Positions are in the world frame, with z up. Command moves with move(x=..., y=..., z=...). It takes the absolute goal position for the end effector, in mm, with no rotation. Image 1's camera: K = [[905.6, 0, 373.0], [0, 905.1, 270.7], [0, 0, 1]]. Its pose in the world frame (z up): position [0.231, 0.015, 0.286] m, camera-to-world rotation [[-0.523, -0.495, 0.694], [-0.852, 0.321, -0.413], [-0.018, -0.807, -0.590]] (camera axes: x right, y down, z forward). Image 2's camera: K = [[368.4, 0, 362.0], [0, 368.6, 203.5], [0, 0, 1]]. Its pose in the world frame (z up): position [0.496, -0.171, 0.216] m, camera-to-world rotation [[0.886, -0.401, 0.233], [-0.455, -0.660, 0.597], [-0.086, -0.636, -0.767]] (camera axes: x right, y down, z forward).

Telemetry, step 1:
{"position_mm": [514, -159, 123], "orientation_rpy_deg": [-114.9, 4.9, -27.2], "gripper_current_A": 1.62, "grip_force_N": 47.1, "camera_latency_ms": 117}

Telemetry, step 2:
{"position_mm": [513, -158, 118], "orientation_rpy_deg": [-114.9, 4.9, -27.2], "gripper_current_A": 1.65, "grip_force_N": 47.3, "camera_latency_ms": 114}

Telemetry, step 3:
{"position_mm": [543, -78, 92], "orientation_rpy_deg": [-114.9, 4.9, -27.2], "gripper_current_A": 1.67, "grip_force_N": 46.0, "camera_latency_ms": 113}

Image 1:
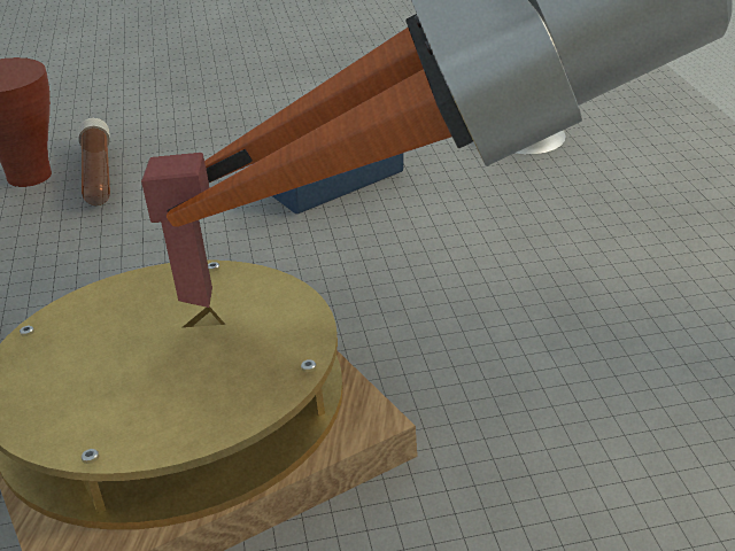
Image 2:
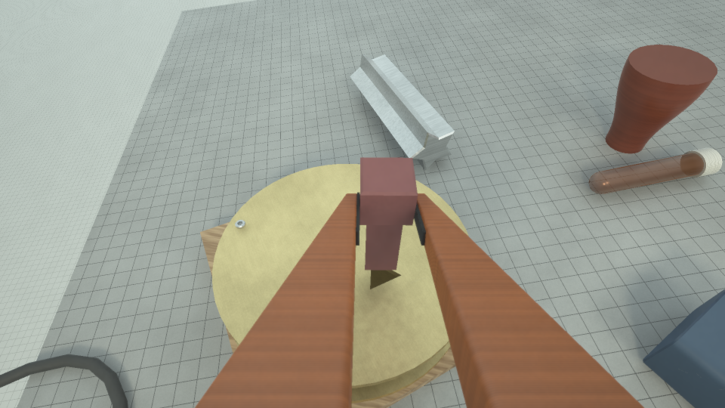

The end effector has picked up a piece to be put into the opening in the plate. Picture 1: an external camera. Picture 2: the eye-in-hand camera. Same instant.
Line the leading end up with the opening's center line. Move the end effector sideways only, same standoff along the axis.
move(x=544, y=-79, z=92)
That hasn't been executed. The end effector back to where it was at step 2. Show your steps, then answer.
Now at [543, -78, 92]
Move by [-30, -80, 26]
x: 543 - 30 = 513
y: -78 - 80 = -158
z: 92 + 26 = 118
Final answer: move(x=513, y=-158, z=118)
